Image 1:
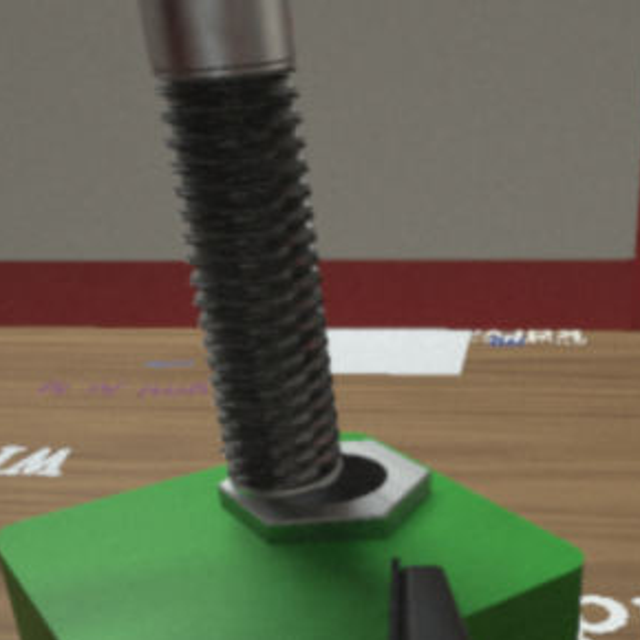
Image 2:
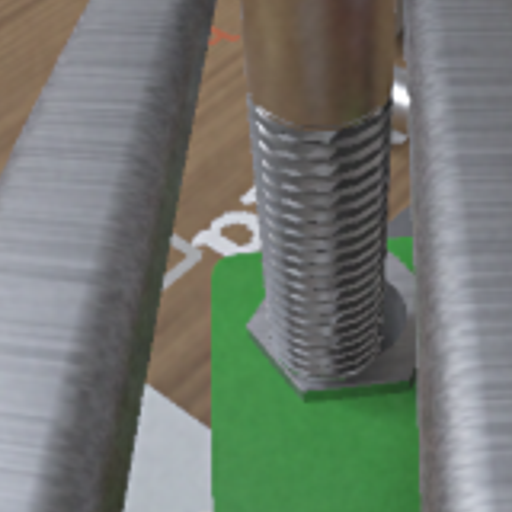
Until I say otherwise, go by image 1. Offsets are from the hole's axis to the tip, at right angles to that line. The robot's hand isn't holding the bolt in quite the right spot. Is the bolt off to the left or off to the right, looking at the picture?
It's off to the left.
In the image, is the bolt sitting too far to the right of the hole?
No
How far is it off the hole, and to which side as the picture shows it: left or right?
6 mm to the left
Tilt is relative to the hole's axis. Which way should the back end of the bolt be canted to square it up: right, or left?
It should be canted right.
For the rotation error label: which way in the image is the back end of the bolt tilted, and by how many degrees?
Left, 2°
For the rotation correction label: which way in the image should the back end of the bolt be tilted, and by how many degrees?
Right, 2°
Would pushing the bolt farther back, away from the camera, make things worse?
Yes
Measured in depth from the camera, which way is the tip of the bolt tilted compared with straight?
Away from the camera
